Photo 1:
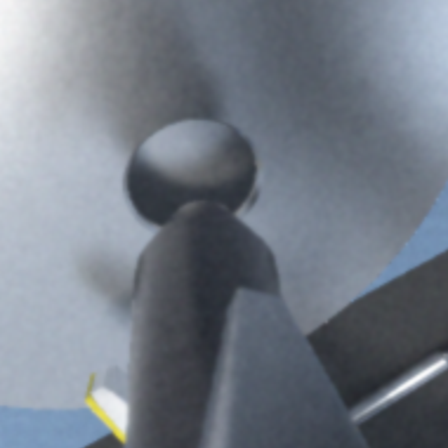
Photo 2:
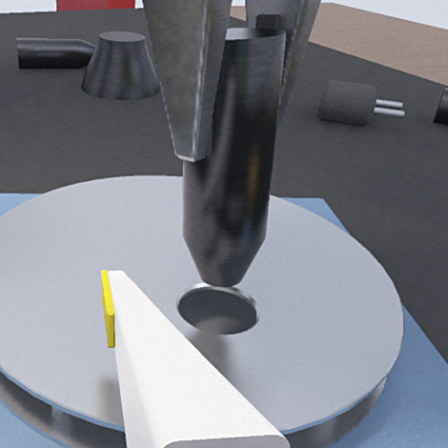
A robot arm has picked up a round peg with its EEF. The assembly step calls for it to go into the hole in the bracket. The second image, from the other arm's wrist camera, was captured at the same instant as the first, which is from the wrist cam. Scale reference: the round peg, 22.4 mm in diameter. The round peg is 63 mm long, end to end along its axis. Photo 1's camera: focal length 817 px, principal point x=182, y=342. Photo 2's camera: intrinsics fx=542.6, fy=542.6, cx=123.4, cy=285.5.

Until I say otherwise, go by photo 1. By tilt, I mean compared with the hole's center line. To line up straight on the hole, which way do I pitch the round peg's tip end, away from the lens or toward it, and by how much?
Toward the lens, 4°
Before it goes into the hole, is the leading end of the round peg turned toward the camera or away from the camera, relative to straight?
away
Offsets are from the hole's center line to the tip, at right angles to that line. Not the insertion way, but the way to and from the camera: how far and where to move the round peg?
1.8 mm closer to the camera
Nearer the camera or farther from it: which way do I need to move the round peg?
Nearer the camera.
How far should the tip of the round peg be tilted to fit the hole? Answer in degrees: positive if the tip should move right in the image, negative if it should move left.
-6°
